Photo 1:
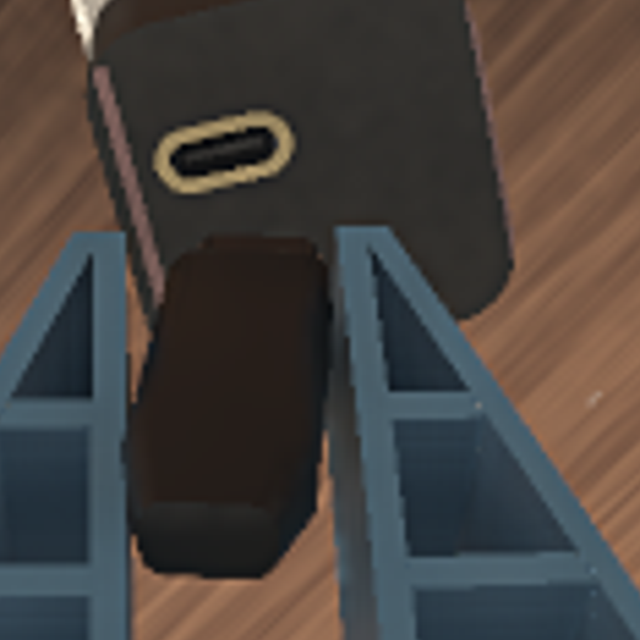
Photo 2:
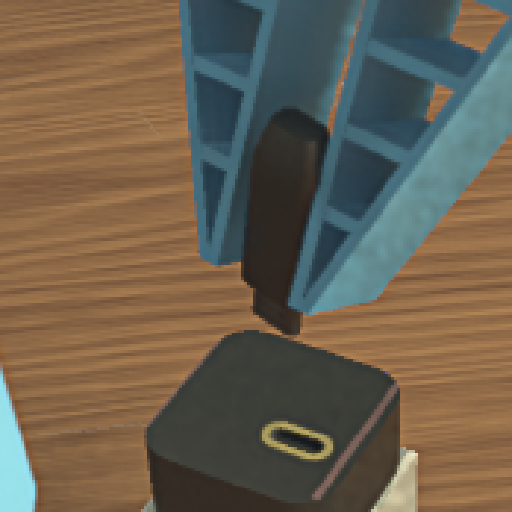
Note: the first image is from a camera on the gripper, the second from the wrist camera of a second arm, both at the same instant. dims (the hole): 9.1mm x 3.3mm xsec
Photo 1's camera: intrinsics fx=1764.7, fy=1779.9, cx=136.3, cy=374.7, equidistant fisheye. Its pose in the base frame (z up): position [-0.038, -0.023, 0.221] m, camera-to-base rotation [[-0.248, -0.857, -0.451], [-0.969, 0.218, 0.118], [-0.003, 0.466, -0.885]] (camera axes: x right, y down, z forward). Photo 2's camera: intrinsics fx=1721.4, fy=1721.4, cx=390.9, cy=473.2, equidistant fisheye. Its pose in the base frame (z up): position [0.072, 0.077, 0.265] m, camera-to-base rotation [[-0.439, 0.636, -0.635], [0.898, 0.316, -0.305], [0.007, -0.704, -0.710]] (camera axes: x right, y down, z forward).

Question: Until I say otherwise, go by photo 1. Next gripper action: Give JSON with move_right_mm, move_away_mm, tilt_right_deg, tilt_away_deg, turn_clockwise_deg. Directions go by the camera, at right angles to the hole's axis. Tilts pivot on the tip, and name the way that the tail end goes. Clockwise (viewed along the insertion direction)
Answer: {"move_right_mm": -1.7, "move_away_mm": 1.5, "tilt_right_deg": 8, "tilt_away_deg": -1, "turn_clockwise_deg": -13}
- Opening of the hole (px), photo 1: [224, 152]
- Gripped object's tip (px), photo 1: [259, 250]
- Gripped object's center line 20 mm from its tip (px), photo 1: [233, 395]
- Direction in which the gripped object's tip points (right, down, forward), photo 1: [0.14, -0.49, 0.86]
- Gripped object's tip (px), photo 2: [275, 321]
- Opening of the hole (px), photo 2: [296, 440]
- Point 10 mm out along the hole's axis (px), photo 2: [294, 391]
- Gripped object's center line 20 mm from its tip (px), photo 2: [288, 214]
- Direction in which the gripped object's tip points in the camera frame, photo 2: [-0.13, 0.65, 0.75]
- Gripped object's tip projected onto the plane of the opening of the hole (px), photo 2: [282, 442]
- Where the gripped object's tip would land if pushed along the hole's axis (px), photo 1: [241, 132]
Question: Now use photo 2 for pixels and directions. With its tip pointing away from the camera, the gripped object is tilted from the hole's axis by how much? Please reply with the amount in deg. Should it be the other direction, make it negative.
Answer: +4
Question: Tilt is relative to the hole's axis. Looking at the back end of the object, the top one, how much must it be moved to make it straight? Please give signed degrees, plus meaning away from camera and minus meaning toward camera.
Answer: +4°
